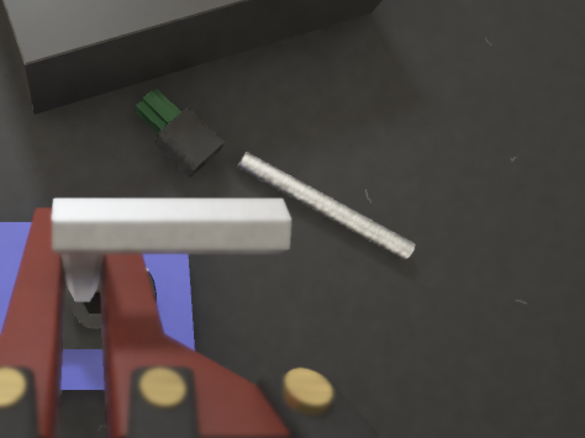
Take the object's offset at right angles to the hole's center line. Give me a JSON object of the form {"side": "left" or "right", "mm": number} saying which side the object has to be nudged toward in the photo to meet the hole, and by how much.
{"side": "right", "mm": 4.0}
